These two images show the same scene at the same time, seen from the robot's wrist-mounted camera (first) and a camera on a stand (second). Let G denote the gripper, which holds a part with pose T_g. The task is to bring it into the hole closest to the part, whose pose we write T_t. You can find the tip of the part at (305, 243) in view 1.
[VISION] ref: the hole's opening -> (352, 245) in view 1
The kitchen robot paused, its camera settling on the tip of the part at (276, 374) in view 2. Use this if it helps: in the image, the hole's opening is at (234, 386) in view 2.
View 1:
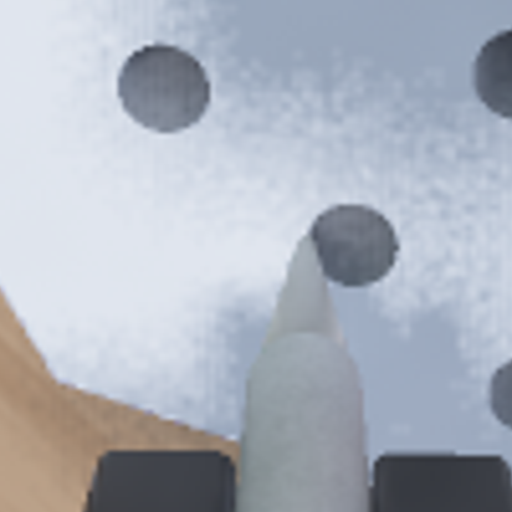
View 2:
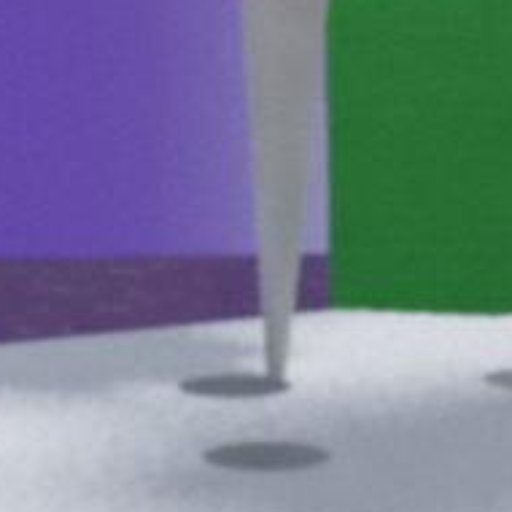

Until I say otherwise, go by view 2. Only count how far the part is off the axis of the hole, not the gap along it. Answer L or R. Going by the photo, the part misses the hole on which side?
R
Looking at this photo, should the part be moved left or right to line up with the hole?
It should be moved left.
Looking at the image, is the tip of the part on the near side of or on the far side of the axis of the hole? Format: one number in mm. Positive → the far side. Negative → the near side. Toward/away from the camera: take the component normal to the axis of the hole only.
+4
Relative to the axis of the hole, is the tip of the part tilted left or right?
Left
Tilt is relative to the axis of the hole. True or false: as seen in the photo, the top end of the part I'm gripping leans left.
False
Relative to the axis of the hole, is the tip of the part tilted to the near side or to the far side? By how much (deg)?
Far side, 11 degrees
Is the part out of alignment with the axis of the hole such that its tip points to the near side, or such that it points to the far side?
Far side
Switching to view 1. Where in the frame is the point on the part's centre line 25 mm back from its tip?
(305, 299)
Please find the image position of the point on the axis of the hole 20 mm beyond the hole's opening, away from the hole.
(337, 313)
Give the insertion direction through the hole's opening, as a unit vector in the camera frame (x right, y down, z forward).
[0.14, -0.41, 0.90]
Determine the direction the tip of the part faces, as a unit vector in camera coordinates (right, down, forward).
[0.02, -0.26, 0.96]
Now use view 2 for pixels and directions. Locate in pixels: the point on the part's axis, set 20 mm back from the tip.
(279, 200)
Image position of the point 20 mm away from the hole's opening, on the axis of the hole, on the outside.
(230, 202)
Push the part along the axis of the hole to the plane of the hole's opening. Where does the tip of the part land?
(276, 377)
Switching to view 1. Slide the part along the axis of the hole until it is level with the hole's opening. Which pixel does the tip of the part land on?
(305, 242)
